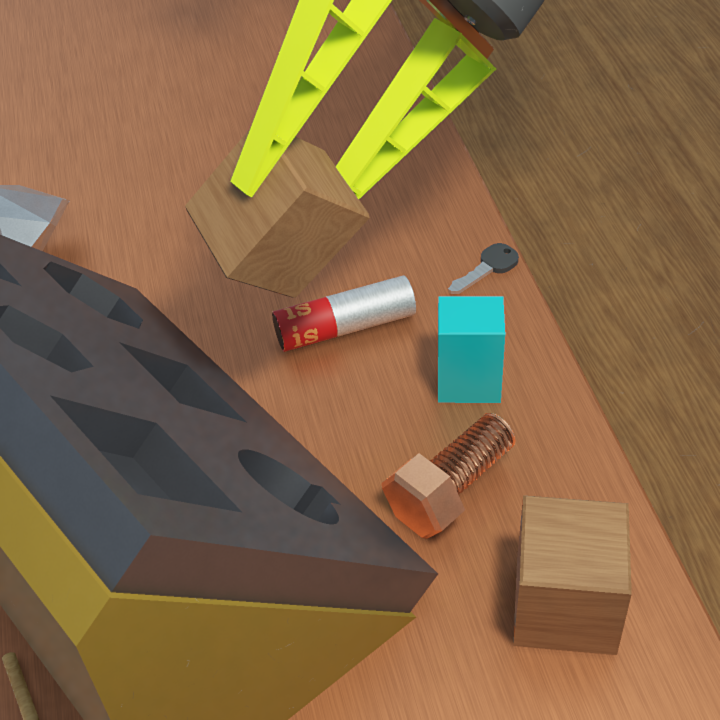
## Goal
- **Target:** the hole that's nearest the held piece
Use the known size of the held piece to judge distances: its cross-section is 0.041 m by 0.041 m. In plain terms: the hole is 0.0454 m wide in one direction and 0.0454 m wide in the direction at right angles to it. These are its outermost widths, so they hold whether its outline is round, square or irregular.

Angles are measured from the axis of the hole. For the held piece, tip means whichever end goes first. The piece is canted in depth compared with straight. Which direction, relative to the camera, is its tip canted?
Away from the camera
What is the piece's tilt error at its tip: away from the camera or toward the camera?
The tip is off by 15° away from the camera.
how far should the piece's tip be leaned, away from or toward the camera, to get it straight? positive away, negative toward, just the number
-15°
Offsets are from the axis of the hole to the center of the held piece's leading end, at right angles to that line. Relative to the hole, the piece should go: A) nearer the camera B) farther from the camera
B
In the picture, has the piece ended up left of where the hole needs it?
Yes
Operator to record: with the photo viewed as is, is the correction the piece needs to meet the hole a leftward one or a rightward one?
Rightward
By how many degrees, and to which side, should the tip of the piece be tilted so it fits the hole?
7° to the right
